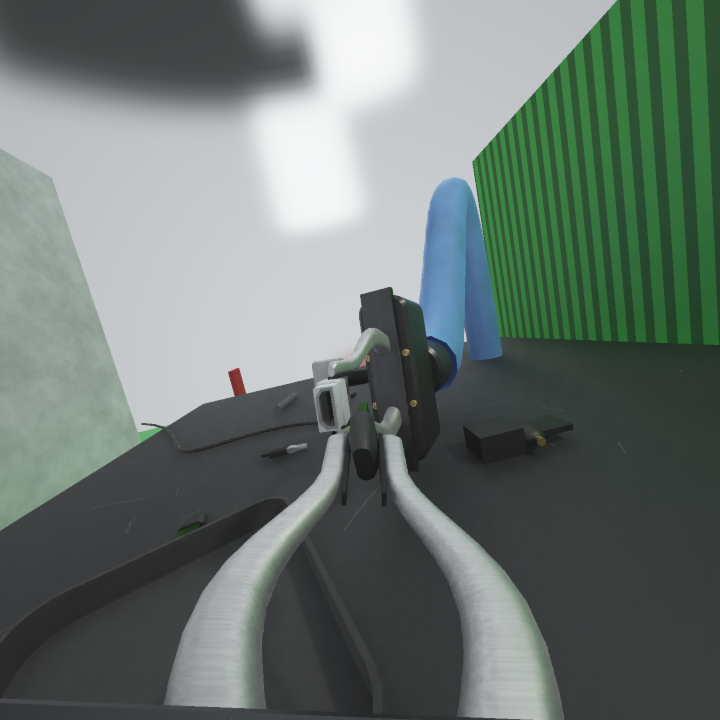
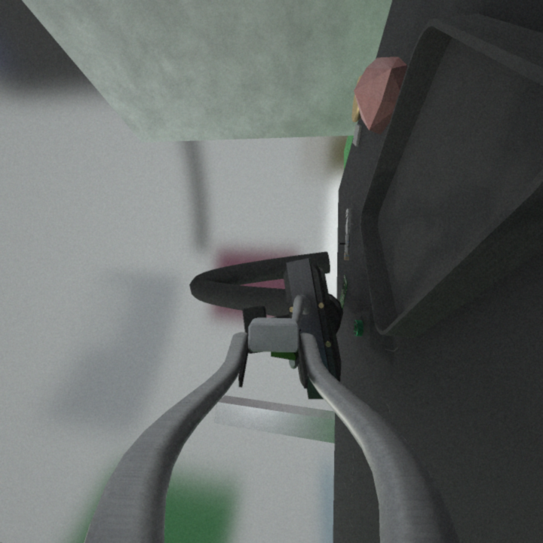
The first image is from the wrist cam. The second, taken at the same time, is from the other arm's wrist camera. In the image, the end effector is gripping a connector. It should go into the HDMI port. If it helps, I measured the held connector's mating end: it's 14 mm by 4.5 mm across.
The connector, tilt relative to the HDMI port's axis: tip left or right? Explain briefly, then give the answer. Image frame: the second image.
Tip at x=283, y=354
10 mm back along its center line: x=287, y=349
If it were straight, that would be at x=282, y=348
The difference has a component of 5.5 px right
At about 1.73 px/mm, that's 5.5 / 1.73 = 3.2 mm
Its tail end leans asin(3.2 / 10) = 19° that way, so its tip points left
Answer: left

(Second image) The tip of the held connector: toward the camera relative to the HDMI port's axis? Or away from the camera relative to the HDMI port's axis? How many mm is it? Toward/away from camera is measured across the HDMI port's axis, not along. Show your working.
Tip at x=283, y=354, HDMI port at x=273, y=326
Gap along the axis ≈ 2.3 mm
Pushed straight in, it lands at x=283, y=356
Its miss has a component of 30.3 px away from the camera
Scale that way ≈ 1.94 px/mm
Offset = 30.3 / 1.94 = 15.6 mm
Answer: 15.6 mm away
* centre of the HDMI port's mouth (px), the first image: x=326, y=409
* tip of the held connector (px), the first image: x=365, y=417
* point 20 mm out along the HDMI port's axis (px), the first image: x=314, y=420
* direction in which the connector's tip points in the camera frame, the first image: [0.02, -0.34, 0.94]
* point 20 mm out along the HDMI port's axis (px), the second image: x=273, y=319
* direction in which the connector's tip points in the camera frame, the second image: [-0.33, -0.06, -0.94]
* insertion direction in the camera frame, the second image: [-0.01, -0.06, -1.00]
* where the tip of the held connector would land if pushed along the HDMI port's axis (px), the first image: x=365, y=416

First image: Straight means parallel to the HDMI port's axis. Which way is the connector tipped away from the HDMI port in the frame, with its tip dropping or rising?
rising

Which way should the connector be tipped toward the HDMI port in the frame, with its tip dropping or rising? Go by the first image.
dropping

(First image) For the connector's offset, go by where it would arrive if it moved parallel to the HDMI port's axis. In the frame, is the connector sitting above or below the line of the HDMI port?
Below

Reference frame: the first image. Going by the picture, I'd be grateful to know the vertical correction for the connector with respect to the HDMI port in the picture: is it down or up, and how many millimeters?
Up, 2.8 mm
